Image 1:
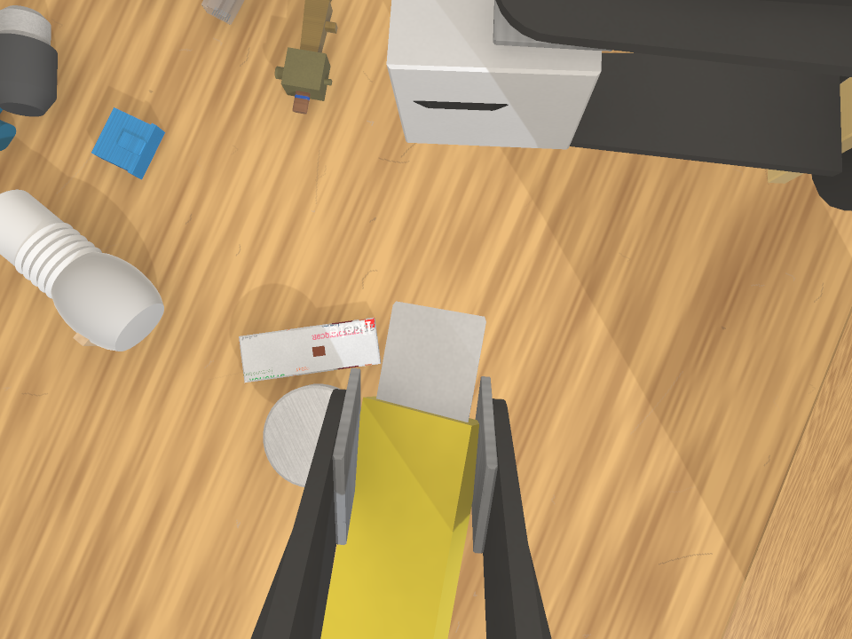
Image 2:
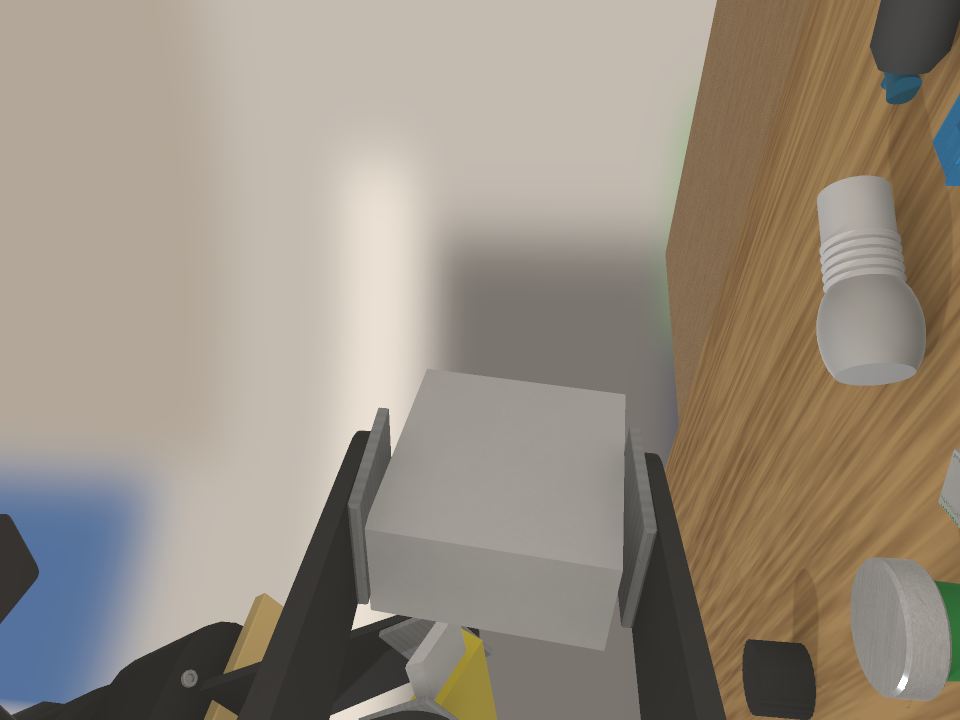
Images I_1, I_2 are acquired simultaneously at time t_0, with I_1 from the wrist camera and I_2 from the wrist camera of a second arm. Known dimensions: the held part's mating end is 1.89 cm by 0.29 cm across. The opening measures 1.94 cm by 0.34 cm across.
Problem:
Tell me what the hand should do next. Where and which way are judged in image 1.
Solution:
Swing the held part's tail end 6° right and 6° closer to the camera, pivoting on its leading end. Roll it 23° clockwise, as seen from its tail end. Move the held part 1 mm right and 11 mm farther from the camera. Then push it straight in.
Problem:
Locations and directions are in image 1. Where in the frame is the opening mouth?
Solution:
[460, 105]
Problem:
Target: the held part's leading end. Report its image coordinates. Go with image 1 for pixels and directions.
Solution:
[441, 309]
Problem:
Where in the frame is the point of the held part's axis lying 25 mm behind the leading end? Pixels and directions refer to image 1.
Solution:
[417, 444]
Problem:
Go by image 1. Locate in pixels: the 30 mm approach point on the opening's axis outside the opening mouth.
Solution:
[450, 249]
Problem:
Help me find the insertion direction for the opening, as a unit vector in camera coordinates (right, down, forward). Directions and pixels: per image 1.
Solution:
[0.07, -0.99, 0.10]
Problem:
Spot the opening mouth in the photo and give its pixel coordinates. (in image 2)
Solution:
[490, 507]
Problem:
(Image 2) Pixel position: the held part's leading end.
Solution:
[435, 633]
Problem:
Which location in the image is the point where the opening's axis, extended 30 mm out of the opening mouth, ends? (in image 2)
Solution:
[484, 606]
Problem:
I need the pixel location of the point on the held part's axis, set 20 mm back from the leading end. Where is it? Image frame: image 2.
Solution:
[446, 674]
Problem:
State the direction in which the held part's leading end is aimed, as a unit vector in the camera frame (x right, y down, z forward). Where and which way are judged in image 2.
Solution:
[-0.09, -0.75, -0.66]
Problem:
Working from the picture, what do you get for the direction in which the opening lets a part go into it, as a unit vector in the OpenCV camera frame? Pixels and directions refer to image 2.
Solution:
[0.03, -0.81, -0.58]
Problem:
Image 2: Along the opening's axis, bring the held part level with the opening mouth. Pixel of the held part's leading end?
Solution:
[433, 496]
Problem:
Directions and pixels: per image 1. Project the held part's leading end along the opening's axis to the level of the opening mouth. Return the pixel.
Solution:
[457, 80]
